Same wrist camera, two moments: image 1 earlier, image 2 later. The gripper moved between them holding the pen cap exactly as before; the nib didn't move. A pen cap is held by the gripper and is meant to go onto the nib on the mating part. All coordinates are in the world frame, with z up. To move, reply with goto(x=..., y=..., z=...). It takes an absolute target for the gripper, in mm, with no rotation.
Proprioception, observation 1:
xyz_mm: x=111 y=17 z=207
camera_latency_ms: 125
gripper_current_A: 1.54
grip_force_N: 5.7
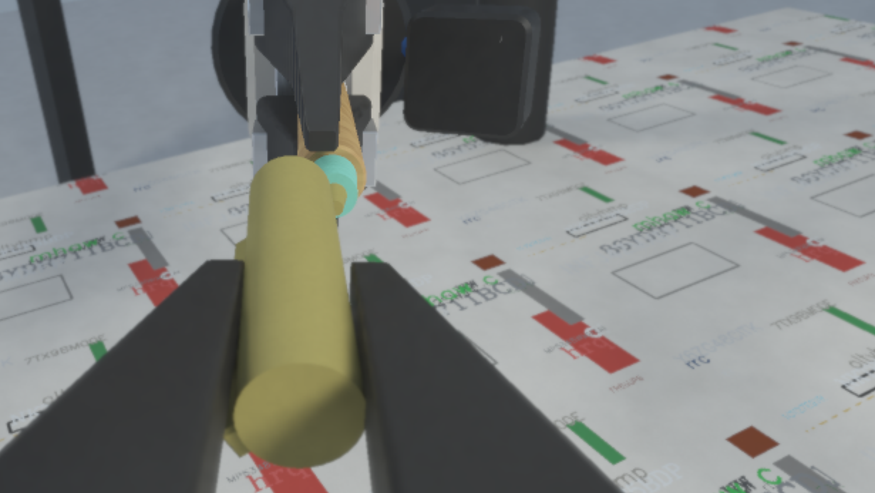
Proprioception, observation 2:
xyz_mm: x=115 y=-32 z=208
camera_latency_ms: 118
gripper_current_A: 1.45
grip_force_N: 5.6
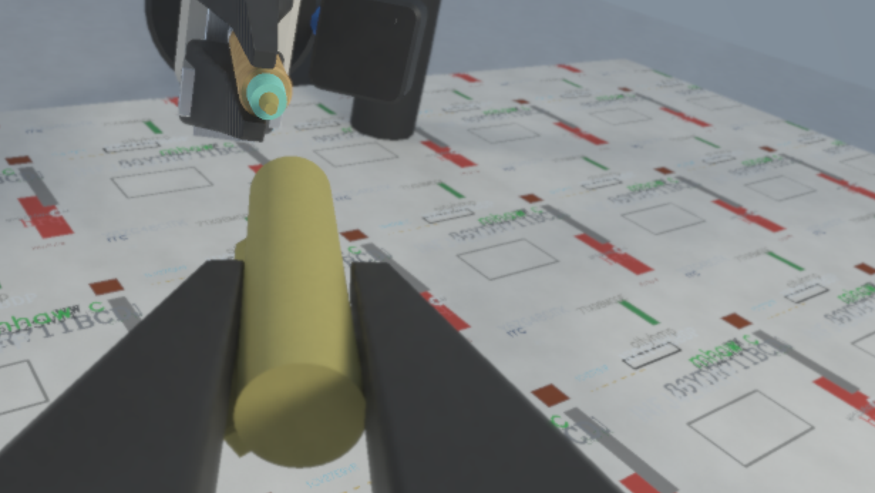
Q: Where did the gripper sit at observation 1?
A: x=111 y=17 z=207
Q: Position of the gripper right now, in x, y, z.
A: x=115 y=-32 z=208
